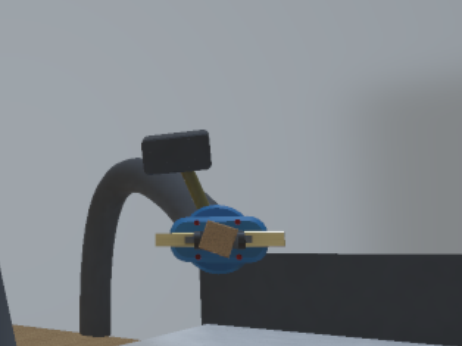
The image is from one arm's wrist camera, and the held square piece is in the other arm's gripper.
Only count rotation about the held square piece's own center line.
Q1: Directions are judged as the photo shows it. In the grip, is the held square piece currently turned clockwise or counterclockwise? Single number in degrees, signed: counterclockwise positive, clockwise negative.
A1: -20
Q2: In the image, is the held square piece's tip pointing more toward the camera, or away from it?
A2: toward
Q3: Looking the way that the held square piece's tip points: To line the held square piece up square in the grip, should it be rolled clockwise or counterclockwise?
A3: clockwise
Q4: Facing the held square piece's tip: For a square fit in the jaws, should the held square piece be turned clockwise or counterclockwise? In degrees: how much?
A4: counterclockwise, 20 degrees
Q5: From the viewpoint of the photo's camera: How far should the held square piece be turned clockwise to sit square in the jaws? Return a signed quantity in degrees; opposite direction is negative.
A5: -20
